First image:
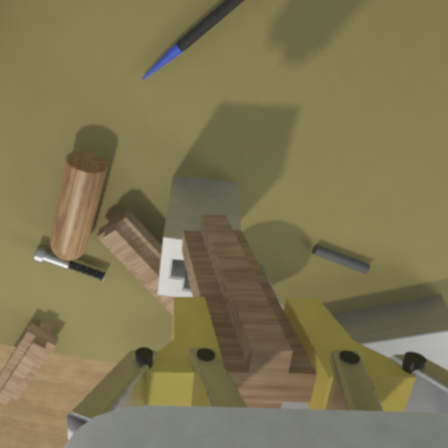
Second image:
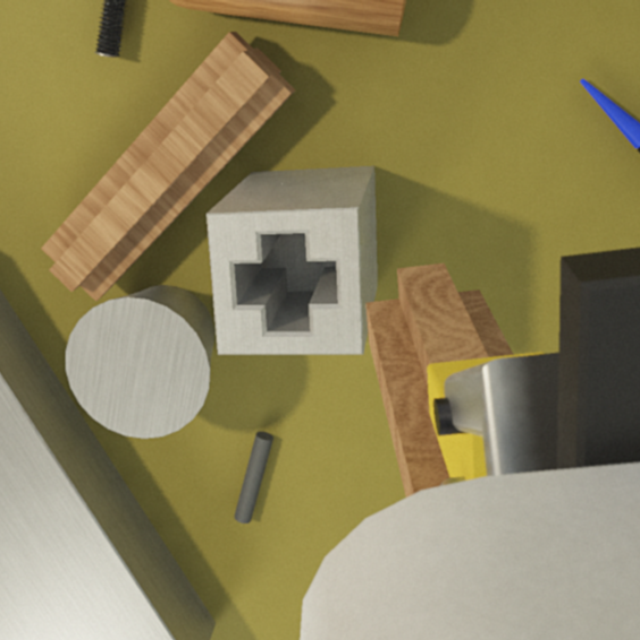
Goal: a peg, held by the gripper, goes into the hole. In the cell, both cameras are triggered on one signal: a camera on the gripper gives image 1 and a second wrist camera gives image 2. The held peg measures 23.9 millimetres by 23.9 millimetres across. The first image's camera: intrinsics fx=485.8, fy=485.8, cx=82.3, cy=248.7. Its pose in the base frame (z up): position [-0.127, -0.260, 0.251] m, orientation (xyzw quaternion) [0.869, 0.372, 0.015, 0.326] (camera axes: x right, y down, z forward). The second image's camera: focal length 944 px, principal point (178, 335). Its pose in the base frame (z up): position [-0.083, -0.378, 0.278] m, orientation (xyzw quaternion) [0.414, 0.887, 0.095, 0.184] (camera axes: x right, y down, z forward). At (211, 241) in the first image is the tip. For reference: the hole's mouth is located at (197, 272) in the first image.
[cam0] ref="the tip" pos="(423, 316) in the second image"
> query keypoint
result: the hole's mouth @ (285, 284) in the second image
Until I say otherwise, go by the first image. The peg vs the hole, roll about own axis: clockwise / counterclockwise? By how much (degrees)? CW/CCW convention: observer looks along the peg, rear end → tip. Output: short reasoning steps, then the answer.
Across its tip, its midline runs from (182, 241) to (240, 241)
Matched to the hole, that would run from (182, 239) to (239, 242)
So it's rolled about 3° counterclockwise
Answer: Counterclockwise, 3 degrees
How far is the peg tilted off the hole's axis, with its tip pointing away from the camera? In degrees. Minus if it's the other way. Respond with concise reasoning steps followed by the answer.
Tip at (211, 241)
50 mm back along its center line: (235, 306)
If it were straight, that would be at (209, 324)
The difference has a component of 16.3 px toward the camera
At about 2.21 px/mm, that's 16.3 / 2.21 = 7.4 mm
Its rear end leans asin(7.4 / 50) = 9° that way, so its tip points away from the camera
Answer: 9
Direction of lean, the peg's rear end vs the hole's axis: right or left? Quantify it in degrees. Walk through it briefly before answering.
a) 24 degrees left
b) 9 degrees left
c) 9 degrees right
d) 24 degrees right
Tip at (211, 241)
50 mm back along its center line: (235, 306)
If it were straight, that would be at (209, 324)
The difference has a component of 25.2 px right
At about 3.11 px/mm, that's 25.2 / 3.11 = 8.1 mm
Its rear end leans asin(8.1 / 50) = 9° that way, so its tip points left
Answer: c
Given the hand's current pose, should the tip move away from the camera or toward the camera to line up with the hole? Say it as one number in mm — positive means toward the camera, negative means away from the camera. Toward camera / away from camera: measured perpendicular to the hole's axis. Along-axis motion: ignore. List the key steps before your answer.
The first image: tip at (211, 241), hole at (197, 272)
The second image: tip at (423, 316), hole at (285, 284)
Let g be the gap along the axis, d the offset away from the first image's camera, and s the offset to the right in the first image
s ≈ 5.6 mm
In the first image it looks -13.4 mm out along the axis: 0.62 g + 0.79 d - 0.01 s = -13.4
In the second image it looks 29.6 mm across the axis (right is positive): -0.81 d + 0.59 s = 29.6
Solving: g = 19.8 mm, d = -32.5 mm
Answer: -32.5
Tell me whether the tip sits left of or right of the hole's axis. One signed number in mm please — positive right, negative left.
5.6
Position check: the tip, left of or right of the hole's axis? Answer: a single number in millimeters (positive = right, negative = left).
5.6
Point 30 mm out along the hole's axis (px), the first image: (194, 313)
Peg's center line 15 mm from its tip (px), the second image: (435, 348)
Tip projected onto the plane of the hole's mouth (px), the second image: (424, 290)
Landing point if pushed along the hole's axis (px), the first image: (211, 216)
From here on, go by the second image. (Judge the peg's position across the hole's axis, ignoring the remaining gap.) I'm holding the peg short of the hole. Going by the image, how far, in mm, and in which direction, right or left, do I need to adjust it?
32.1 mm, left
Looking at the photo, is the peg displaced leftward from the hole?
No
